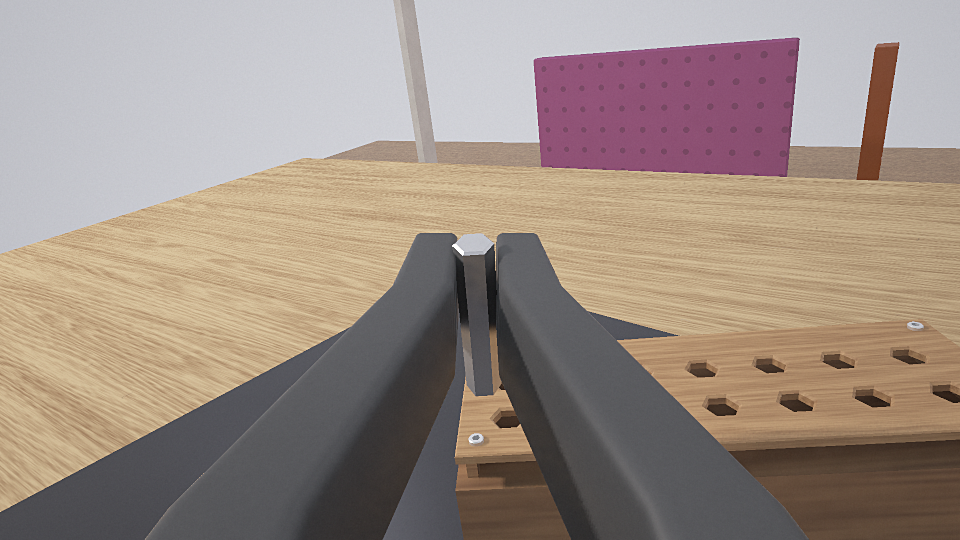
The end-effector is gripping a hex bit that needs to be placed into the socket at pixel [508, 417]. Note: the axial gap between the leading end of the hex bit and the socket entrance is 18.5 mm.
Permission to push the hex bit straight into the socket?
Not yet. Tilt the hex bit's top 2.5 degrees to the left and 13.5 degrees away from the viewer, pivoting on its leading end. Roll it 3.4 degrees clockwise, as seen from its top. Move the hex bit 5.4 mm to the right and 10.3 mm away from the viewer. Then guide it straight in.

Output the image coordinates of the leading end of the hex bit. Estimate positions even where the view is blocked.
(484, 385)

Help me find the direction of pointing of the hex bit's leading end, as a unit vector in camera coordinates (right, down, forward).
[0.06, 0.80, 0.59]

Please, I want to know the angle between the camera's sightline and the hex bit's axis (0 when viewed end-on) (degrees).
42.3 degrees

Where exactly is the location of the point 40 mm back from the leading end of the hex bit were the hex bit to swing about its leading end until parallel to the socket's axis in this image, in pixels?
(464, 239)

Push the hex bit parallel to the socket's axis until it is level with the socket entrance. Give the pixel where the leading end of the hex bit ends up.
(491, 443)
